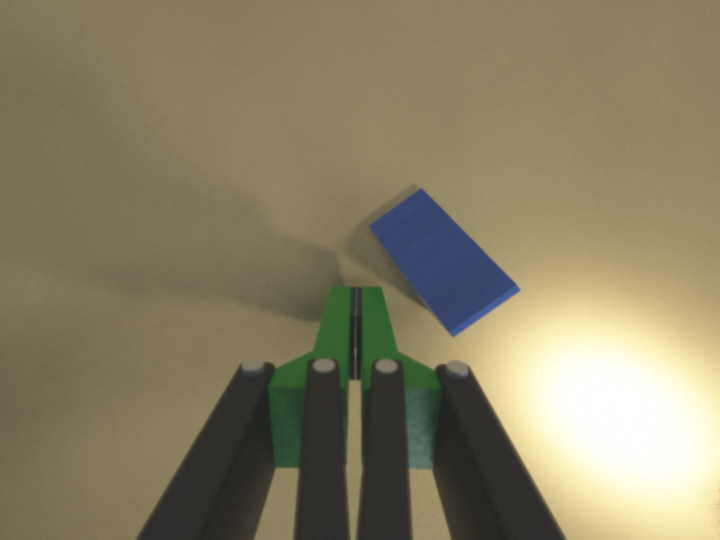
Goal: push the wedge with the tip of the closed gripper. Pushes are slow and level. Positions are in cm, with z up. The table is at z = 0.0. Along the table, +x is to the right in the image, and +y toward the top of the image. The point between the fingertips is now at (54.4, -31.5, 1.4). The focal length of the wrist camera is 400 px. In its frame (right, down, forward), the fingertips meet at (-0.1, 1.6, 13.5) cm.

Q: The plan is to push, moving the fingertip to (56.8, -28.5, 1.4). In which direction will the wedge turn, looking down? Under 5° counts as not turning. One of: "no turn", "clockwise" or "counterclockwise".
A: clockwise
